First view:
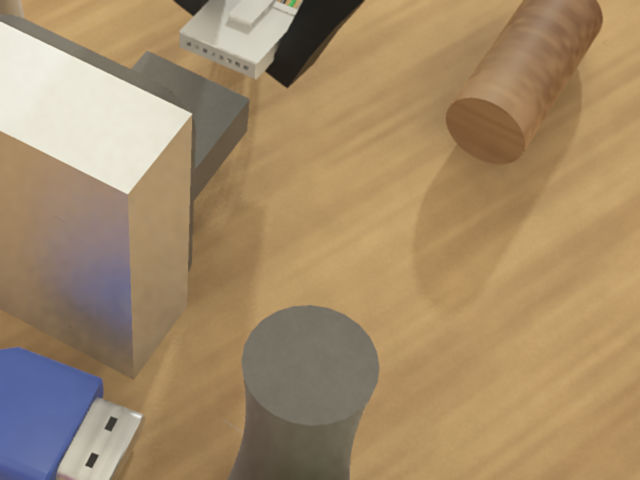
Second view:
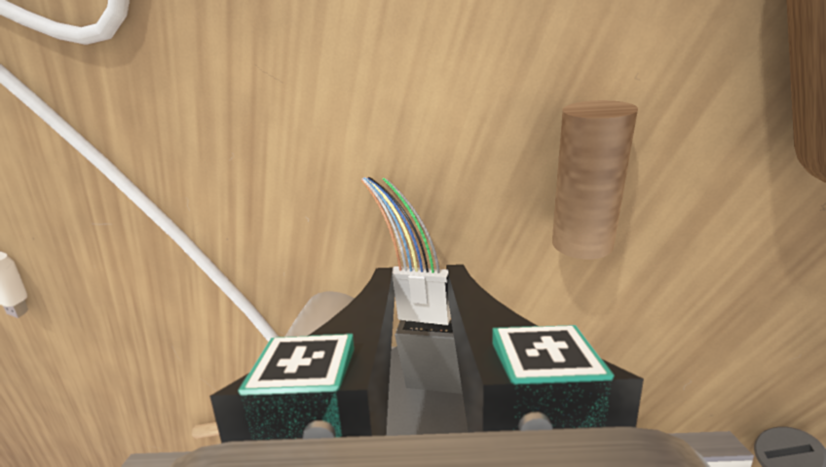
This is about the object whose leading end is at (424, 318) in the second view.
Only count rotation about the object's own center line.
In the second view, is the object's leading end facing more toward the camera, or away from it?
Away
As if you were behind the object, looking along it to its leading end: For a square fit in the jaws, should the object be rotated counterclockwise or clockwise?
Counterclockwise
